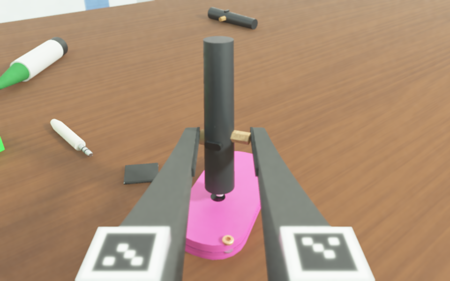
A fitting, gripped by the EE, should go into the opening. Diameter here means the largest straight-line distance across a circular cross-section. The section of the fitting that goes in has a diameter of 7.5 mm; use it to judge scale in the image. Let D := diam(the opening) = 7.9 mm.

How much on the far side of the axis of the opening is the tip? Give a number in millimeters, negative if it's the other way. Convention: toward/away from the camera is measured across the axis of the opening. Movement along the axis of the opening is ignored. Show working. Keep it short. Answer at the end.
Tip at x=219, y=194, opening at x=217, y=196
Gap along the axis ≈ 3.1 mm
Pushed straight in, it lands at x=219, y=198
Its miss has a component of 2.0 px towards the camera
Scale that way ≈ 1.3 px/mm
Offset = 2.0 / 1.3 = 1.5 mm
Answer: -1.5

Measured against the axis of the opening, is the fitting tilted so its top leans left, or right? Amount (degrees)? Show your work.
Tip at x=219, y=194
50 mm back along its center line: x=218, y=102
If it were straight, that would be at x=221, y=106
The difference has a component of 2.6 px left
At about 2.27 px/mm, that's 2.6 / 2.27 = 1.1 mm
Its top leans asin(1.1 / 50) = 1° that way, so its tip points right
Answer: Left, 1°

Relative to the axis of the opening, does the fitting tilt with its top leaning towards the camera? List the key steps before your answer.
If it were straight, the fitting would be seen about 49° from end-on
It's seen about 54° from end-on
Its top leans 54 - 49 = 5° away from the camera, so its tip points towards the camera
Answer: No
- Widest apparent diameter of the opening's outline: 15 px
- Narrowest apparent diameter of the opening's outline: 10 px
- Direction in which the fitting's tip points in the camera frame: [0.00, 0.88, 0.47]
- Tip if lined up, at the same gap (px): x=218, y=192
